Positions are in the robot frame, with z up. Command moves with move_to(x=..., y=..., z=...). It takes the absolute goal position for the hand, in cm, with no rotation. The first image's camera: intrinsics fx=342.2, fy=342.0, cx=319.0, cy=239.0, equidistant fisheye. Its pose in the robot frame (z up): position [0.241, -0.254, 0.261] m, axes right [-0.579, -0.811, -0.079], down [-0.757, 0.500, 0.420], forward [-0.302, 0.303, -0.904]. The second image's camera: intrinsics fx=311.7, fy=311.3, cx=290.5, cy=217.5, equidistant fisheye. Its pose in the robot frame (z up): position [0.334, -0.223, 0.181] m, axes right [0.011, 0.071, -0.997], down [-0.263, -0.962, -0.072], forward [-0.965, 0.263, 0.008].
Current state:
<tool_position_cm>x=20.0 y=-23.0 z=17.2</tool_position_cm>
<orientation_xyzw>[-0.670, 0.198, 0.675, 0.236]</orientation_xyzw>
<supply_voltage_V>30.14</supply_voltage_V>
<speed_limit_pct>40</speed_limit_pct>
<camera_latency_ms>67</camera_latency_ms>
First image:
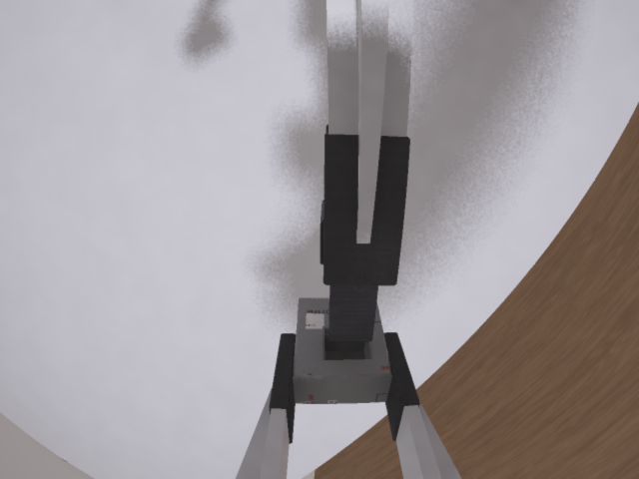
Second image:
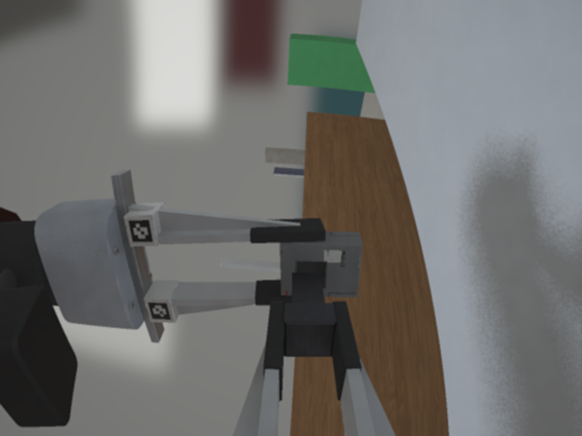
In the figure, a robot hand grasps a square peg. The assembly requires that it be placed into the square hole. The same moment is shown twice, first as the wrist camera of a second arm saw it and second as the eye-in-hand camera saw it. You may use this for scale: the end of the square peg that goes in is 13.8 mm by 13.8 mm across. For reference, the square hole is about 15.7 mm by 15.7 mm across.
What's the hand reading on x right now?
20.0 cm

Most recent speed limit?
40%

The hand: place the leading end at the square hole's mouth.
move_to(x=19.4, y=-22.5, z=17.0)
